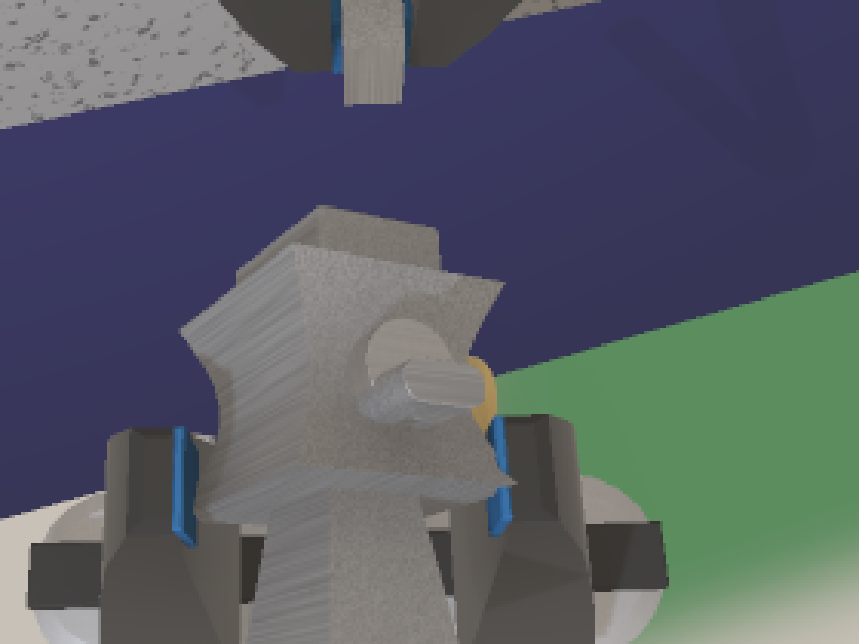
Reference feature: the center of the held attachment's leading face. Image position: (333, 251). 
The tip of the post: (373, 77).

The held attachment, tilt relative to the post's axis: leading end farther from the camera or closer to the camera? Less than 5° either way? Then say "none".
none
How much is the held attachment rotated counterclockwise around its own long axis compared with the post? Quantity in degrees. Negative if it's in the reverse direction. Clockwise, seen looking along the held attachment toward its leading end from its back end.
-30.3
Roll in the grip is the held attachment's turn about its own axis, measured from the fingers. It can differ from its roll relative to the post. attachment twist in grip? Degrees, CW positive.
+30.3°
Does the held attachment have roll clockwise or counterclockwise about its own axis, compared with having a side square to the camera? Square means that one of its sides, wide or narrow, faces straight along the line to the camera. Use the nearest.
clockwise
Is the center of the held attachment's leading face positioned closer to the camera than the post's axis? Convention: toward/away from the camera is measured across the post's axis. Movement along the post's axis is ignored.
no
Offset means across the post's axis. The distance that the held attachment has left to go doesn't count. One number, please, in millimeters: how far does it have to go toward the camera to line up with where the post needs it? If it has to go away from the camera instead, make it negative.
+8.6 mm
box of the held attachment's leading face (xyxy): [232, 203, 441, 291]
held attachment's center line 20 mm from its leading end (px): (338, 391)
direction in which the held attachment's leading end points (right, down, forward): [-0.03, -0.91, 0.42]
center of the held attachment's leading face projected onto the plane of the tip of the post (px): (328, 108)
